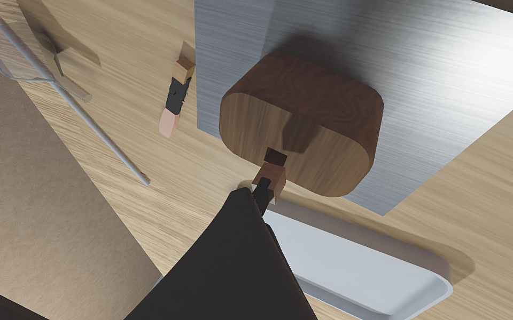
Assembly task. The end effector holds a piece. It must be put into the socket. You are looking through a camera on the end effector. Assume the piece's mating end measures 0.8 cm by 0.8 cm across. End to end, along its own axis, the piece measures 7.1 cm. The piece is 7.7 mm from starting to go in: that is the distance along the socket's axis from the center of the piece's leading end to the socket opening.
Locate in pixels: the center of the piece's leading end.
(275, 171)

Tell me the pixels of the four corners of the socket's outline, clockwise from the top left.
(267, 146), (287, 155), (282, 169), (263, 160)

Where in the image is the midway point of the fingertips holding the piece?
(253, 214)

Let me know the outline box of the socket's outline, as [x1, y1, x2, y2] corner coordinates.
[263, 146, 287, 169]

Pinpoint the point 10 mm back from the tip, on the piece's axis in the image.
(264, 192)

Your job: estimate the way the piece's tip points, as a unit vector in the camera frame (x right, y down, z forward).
[0.43, -0.67, 0.60]

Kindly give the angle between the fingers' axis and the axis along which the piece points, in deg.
30°

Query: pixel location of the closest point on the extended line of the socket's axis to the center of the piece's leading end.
(267, 171)

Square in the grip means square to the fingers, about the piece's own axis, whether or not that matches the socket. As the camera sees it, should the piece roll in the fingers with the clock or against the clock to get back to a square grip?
against the clock

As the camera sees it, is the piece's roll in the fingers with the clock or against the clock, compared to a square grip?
with the clock

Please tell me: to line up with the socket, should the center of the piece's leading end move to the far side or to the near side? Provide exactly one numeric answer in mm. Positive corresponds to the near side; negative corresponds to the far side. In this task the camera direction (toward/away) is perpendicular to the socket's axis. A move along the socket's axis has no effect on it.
-2.3

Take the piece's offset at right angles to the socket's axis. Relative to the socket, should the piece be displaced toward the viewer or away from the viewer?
Away from the viewer

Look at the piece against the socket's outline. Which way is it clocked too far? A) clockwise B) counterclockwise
B

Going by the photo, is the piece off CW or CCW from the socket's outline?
It's off 17° CCW.

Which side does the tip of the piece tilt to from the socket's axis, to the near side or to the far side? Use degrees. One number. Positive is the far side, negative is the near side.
-2
